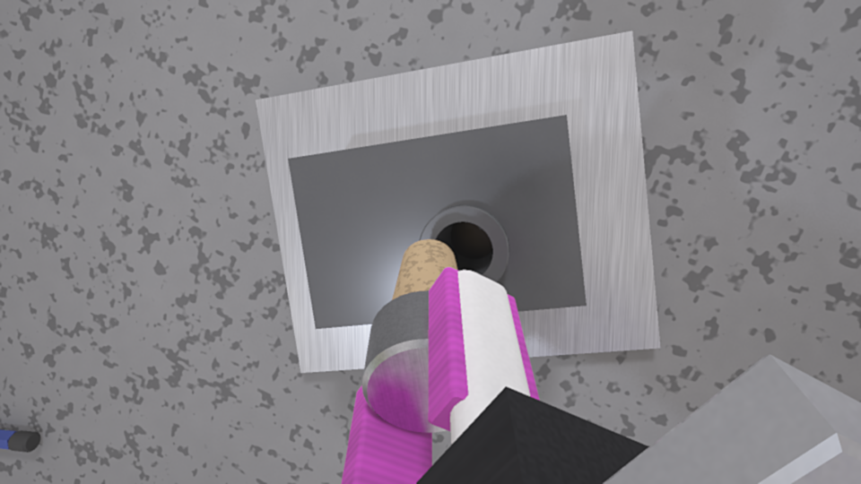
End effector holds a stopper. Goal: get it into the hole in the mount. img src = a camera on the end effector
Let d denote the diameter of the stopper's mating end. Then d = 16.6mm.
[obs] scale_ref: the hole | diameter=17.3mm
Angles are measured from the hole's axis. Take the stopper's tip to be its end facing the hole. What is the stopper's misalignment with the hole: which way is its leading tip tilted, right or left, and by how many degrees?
Left, 9 degrees

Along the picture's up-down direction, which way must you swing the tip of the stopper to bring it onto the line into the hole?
Downward

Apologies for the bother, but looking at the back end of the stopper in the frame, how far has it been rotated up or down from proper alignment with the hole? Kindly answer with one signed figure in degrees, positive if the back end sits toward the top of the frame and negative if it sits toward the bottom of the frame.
-24°

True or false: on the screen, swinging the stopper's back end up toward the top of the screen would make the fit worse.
False

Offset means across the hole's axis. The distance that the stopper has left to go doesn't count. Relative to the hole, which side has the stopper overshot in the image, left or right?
Left
